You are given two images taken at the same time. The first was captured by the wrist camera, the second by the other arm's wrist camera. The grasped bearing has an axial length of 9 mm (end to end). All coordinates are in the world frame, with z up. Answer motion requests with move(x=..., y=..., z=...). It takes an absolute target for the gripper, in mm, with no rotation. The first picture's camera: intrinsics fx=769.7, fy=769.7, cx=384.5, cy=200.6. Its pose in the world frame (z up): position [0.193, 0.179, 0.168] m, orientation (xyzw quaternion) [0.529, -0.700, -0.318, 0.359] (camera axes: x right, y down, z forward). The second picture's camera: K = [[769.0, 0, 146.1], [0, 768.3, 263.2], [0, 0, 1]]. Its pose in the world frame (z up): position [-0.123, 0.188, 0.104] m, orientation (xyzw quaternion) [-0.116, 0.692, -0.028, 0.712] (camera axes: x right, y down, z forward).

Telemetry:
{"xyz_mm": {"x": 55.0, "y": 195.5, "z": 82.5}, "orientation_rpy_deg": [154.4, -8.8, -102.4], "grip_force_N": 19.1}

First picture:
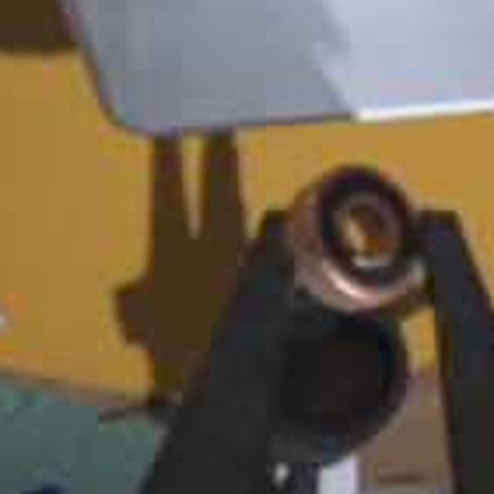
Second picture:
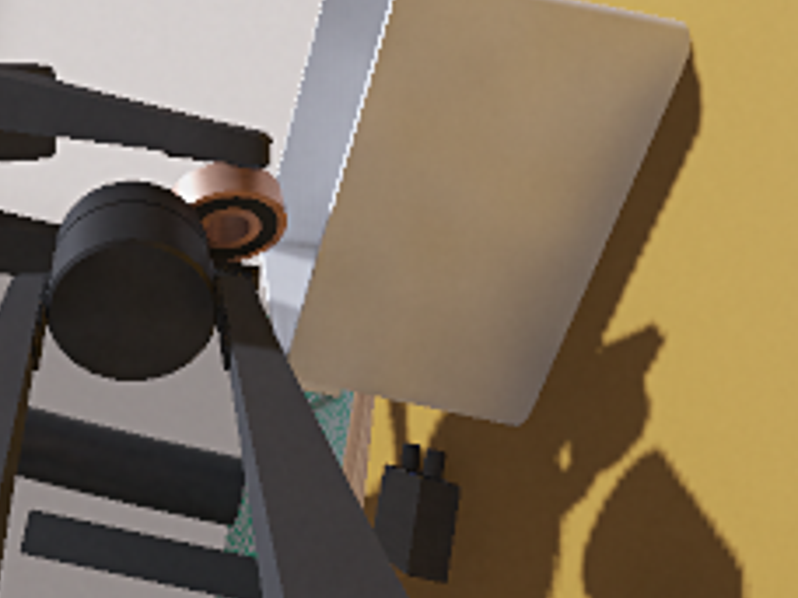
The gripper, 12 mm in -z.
move(x=55.0, y=195.5, z=70.5)
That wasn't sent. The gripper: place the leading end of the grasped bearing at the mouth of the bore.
move(x=47.1, y=203.9, z=103.4)
